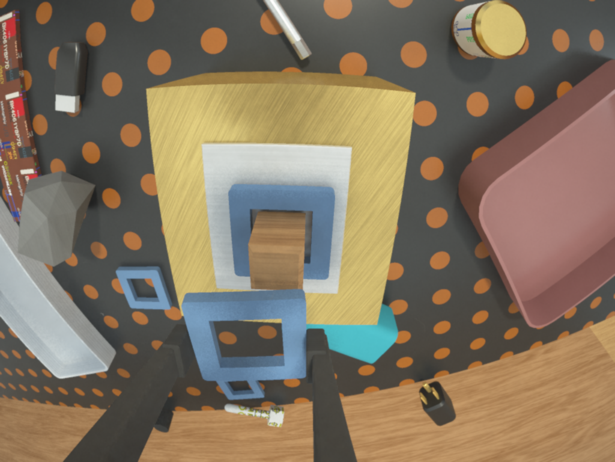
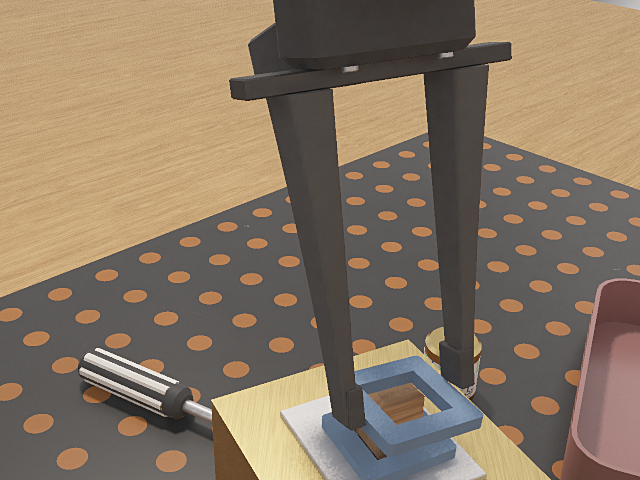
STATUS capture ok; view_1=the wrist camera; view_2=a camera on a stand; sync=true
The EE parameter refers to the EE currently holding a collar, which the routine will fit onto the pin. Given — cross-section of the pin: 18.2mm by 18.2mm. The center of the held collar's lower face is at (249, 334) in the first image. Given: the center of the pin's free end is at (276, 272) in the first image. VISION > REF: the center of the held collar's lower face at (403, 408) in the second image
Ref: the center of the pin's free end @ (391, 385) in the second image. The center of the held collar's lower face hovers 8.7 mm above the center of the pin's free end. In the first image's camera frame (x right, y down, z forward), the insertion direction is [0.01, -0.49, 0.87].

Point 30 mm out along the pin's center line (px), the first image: (266, 338)
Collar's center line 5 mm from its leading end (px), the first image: (248, 344)
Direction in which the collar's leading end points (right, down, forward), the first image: [-0.09, -0.47, 0.88]
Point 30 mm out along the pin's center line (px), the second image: (396, 319)
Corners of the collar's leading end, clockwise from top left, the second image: (326, 390), (415, 366), (483, 427), (388, 458)
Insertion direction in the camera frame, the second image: [-0.02, 0.87, 0.49]
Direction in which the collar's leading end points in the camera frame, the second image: [-0.10, 0.90, 0.43]
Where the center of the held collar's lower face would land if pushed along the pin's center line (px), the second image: (401, 427)
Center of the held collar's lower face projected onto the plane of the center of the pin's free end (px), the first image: (252, 317)
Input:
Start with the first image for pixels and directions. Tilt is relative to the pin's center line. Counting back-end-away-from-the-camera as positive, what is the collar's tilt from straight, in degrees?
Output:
-2 degrees
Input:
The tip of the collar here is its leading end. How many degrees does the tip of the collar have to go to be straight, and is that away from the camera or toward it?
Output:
2°, toward the camera
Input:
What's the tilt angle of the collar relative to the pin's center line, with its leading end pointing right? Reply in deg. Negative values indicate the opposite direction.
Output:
-5
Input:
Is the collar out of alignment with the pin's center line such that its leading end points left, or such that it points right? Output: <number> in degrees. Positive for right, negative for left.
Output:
-5
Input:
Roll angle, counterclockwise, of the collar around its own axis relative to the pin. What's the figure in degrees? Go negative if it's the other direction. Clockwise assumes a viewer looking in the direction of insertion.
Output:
2
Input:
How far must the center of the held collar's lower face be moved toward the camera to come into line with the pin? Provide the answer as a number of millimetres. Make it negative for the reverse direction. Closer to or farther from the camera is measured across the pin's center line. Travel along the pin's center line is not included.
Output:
23
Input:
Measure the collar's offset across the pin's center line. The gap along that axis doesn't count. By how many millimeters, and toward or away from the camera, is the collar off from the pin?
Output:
23 mm away from the camera.
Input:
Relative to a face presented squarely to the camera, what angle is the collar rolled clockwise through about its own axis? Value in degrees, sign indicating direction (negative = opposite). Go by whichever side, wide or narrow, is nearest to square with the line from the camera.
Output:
-8
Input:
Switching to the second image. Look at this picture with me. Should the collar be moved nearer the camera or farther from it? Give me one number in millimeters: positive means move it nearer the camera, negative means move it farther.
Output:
-23 mm
